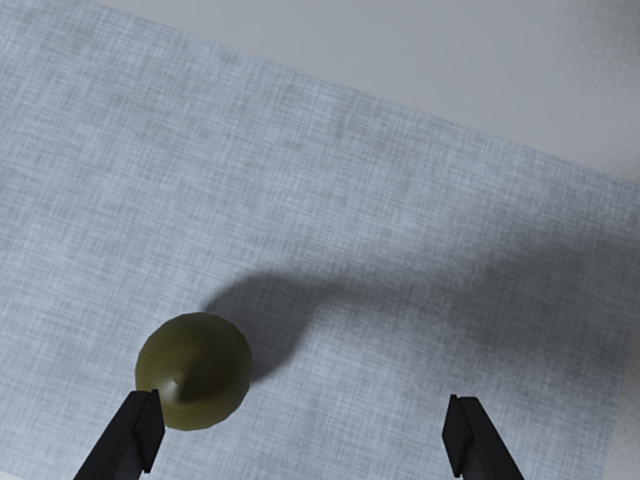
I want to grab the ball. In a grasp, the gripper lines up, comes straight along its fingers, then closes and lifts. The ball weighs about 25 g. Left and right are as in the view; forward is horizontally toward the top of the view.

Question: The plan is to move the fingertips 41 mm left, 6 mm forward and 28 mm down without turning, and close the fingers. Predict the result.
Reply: It's held firmly, and lifts cleanly.

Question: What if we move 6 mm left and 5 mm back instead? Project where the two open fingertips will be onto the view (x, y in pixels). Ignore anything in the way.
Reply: (142, 428) and (428, 432)

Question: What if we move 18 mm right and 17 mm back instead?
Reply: (218, 469) and (505, 473)
